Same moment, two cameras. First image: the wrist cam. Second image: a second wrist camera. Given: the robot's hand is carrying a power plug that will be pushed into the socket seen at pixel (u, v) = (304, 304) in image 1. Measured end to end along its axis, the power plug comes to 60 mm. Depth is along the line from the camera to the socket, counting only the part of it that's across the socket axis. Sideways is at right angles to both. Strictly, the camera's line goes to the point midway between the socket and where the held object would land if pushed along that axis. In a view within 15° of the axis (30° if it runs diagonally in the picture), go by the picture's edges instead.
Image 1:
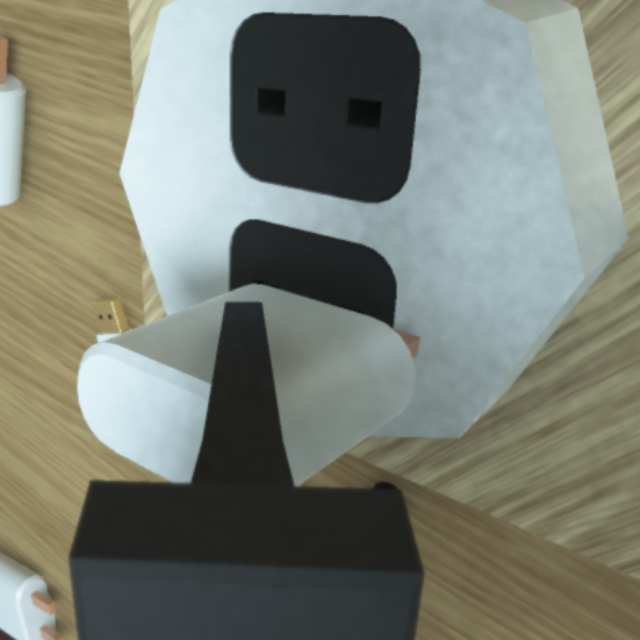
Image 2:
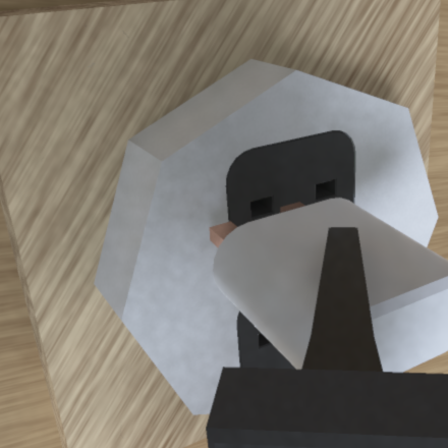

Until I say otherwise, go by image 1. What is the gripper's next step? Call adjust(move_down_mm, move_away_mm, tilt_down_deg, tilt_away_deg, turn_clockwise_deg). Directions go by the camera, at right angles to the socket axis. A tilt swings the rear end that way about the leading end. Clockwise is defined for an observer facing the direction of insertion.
adjust(-9.9, 12.3, 4, 3, 0)
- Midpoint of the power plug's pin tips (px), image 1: (357, 326)
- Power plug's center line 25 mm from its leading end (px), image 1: (288, 361)
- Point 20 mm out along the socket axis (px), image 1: (250, 336)
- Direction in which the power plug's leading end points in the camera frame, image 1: [0.70, -0.28, 0.66]
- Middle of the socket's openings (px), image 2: (295, 198)
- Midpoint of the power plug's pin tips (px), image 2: (255, 219)
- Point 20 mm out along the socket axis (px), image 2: (337, 220)
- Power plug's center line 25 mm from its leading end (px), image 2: (307, 260)
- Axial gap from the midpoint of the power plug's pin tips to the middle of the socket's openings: 4.2 mm
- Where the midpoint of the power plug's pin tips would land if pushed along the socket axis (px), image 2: (247, 215)
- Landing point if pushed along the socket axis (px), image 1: (367, 319)
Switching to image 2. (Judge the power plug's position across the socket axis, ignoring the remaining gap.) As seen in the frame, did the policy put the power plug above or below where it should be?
Below
